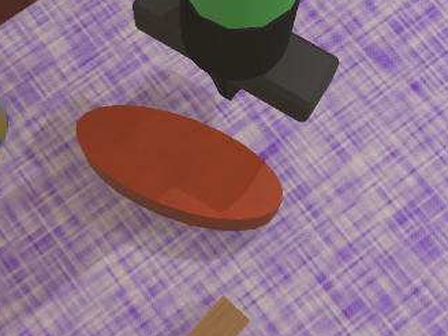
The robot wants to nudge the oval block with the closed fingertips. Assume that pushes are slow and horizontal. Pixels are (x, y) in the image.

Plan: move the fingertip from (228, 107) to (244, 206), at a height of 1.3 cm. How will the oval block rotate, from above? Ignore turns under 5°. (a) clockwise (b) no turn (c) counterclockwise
a
